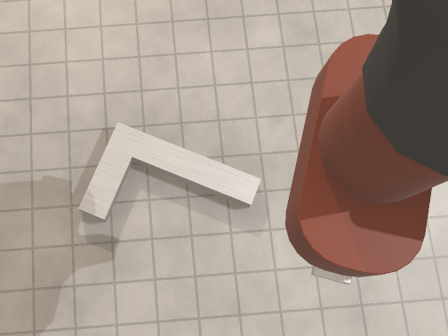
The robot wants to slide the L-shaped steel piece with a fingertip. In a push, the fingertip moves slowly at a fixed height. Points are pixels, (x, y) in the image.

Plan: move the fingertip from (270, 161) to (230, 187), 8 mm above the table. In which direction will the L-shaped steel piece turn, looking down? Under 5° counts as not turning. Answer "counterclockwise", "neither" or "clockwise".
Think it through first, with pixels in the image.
In the image, it goes mostly left.
The center of mass is at (159, 170).
The push's line passes below the center of mass.
Pushing left, below the center of mass, turns it clockwise.
Answer: clockwise
